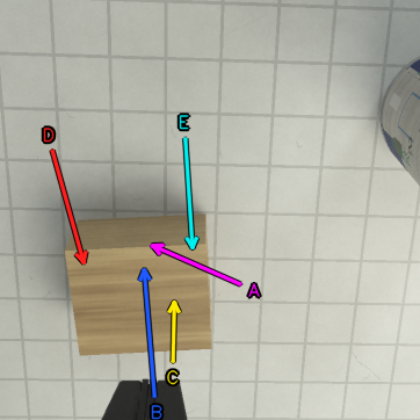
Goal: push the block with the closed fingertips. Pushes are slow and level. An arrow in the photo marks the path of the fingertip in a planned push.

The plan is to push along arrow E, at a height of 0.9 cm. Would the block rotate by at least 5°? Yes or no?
Yes
